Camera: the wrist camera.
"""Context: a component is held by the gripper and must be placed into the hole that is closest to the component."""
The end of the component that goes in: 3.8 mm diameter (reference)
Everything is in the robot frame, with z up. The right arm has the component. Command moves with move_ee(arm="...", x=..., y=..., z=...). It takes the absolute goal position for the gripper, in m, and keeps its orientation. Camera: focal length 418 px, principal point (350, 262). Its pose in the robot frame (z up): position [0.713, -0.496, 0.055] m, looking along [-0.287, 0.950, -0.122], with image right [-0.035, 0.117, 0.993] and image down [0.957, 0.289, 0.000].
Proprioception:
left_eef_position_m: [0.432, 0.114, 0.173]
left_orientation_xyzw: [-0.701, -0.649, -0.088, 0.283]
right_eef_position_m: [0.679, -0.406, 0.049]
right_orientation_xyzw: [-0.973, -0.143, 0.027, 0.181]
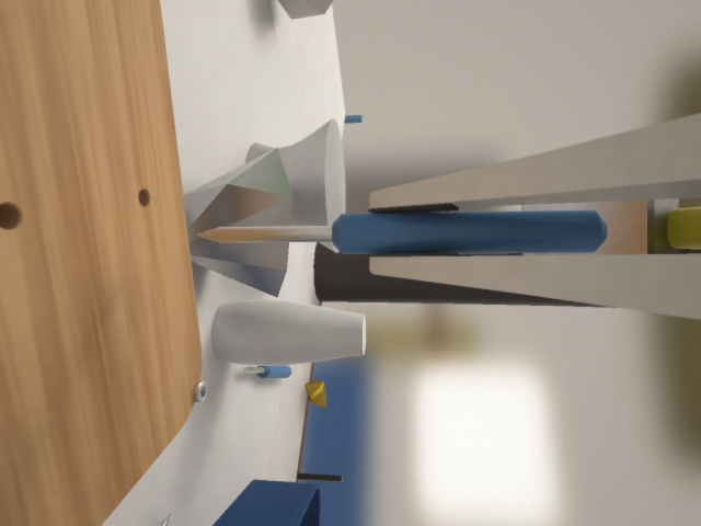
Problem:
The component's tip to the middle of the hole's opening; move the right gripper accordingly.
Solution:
move_ee(arm="right", x=0.671, y=-0.410, z=0.036)

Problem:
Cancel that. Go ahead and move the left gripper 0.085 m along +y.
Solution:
move_ee(arm="left", x=0.432, y=0.199, z=0.173)
